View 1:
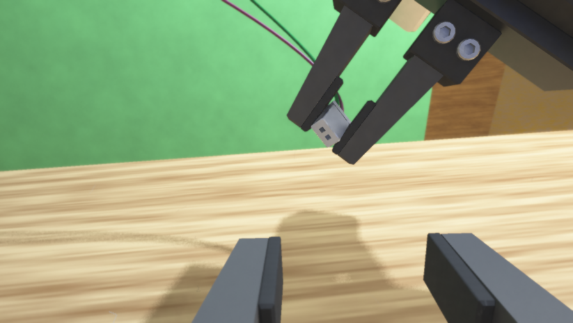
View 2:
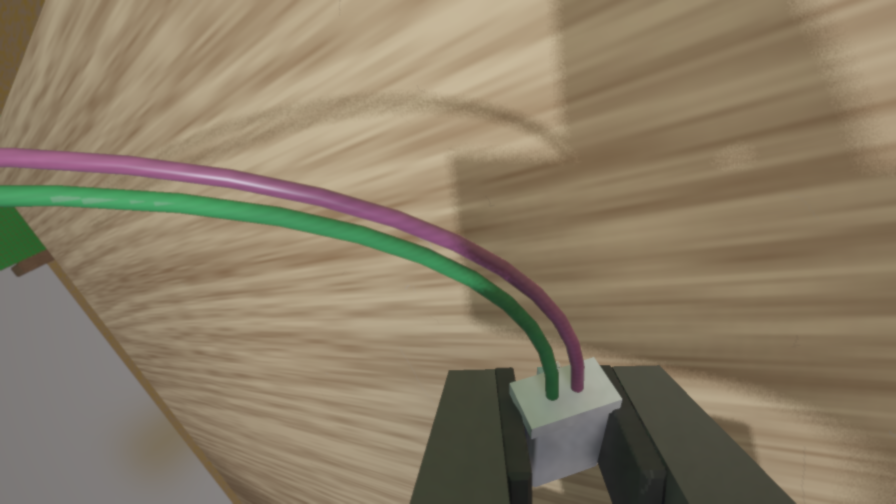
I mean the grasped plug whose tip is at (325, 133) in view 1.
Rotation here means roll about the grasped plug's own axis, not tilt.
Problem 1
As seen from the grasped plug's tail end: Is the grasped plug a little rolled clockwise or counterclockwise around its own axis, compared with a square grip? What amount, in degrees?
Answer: 17.8 deg counterclockwise
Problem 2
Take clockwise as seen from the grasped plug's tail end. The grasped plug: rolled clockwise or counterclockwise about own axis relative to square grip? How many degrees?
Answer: 17.8 deg counterclockwise
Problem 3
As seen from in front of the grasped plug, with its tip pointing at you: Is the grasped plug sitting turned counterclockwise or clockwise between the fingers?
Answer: Clockwise
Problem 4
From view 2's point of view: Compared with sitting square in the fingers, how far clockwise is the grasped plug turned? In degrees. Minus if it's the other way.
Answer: -17.8
